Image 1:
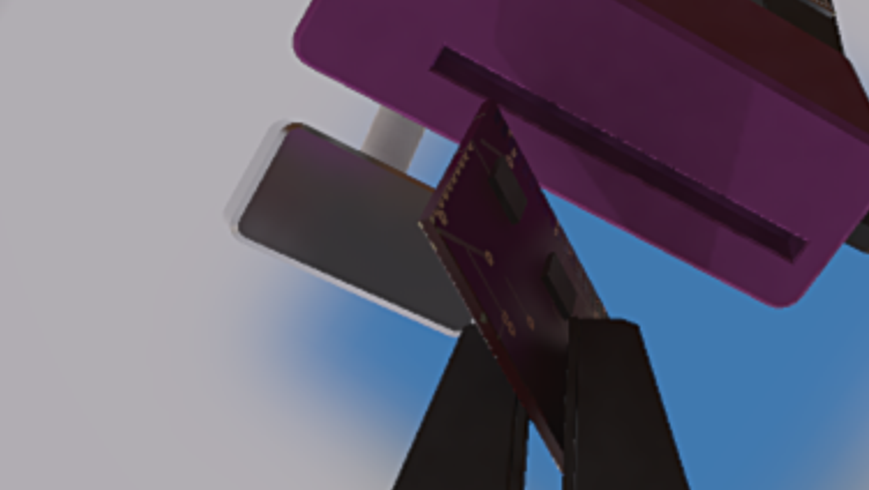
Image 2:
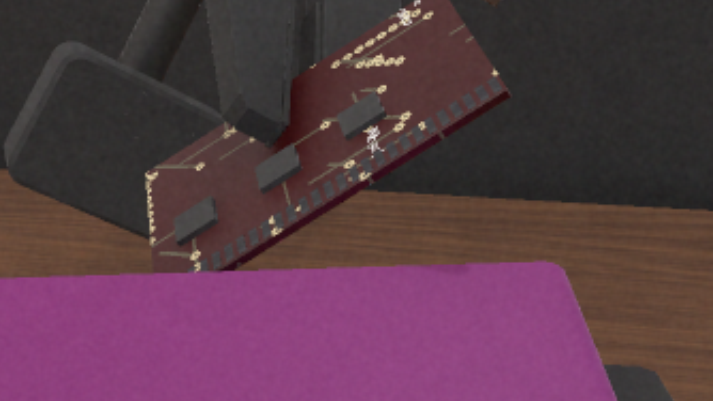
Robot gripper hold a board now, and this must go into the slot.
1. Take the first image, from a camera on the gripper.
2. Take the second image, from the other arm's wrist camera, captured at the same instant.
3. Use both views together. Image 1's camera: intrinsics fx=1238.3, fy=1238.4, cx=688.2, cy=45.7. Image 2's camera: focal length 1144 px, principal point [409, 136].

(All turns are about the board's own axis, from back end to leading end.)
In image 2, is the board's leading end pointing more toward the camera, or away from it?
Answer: Toward
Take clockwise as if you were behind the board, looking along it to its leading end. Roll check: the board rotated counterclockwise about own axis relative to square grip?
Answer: Yes
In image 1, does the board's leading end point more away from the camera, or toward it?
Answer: Away
